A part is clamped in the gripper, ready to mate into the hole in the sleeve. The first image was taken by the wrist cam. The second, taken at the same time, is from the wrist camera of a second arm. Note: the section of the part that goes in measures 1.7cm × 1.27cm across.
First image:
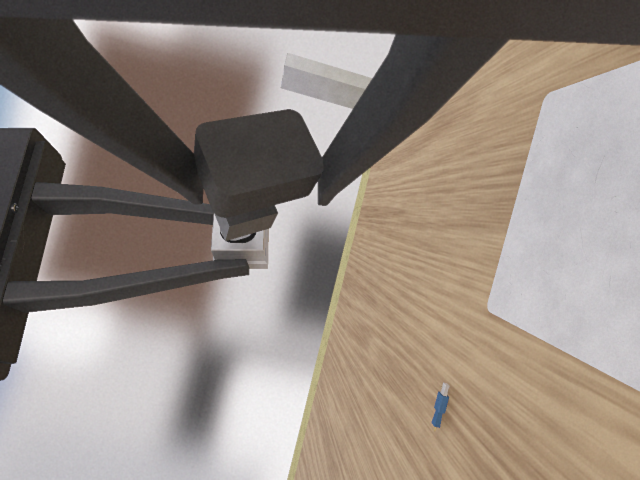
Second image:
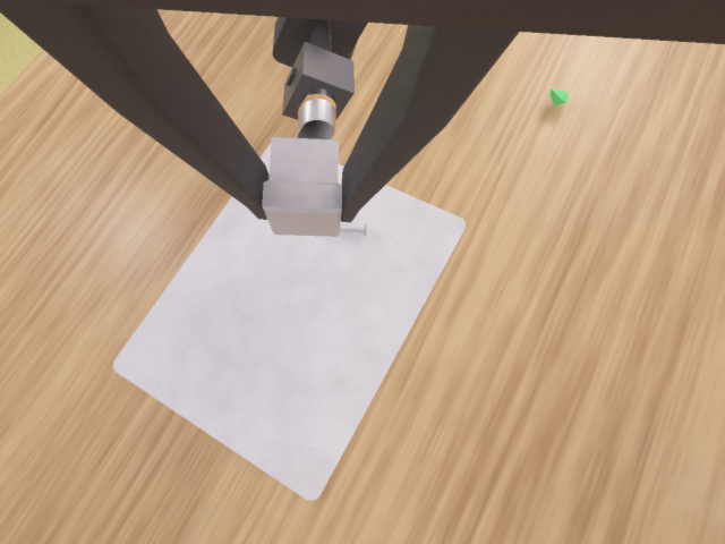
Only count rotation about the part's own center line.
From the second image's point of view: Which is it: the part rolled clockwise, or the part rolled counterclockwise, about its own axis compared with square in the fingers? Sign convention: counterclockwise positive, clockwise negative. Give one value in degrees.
-23

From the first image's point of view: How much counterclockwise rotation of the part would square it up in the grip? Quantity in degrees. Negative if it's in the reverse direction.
-23

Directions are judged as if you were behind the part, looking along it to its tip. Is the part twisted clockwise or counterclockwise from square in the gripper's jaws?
counterclockwise
